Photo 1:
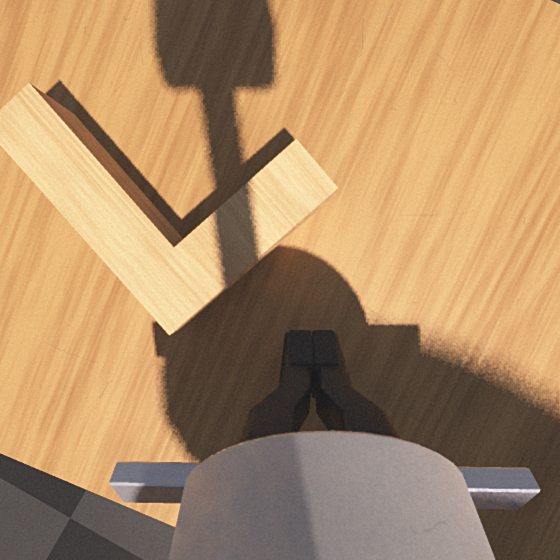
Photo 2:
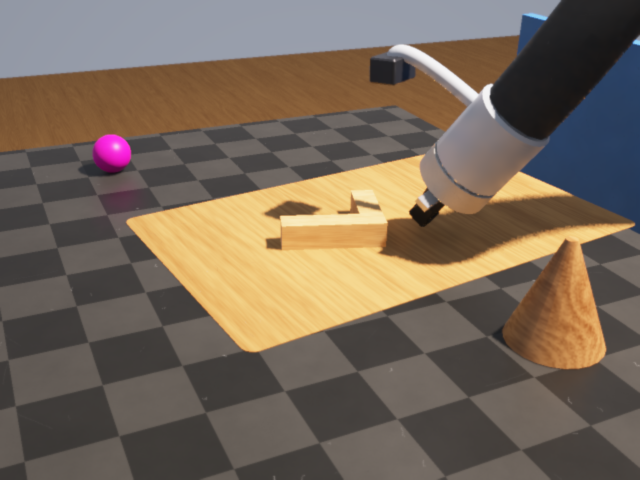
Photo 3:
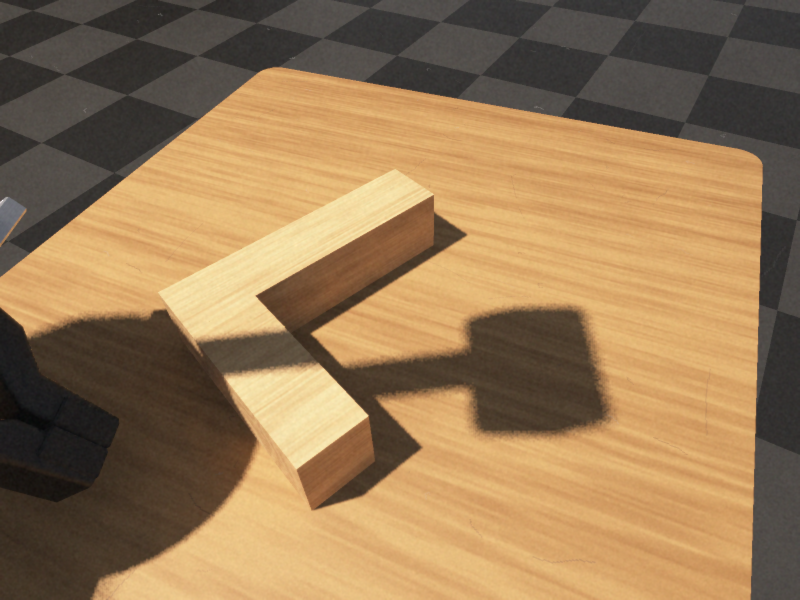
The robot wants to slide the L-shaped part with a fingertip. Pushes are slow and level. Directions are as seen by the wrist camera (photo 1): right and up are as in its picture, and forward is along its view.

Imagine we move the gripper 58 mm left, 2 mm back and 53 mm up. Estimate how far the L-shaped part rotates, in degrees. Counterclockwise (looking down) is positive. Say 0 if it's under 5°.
0

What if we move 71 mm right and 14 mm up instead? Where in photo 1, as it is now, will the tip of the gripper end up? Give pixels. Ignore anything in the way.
(491, 313)

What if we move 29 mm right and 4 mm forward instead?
(380, 346)

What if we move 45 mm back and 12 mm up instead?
(326, 336)
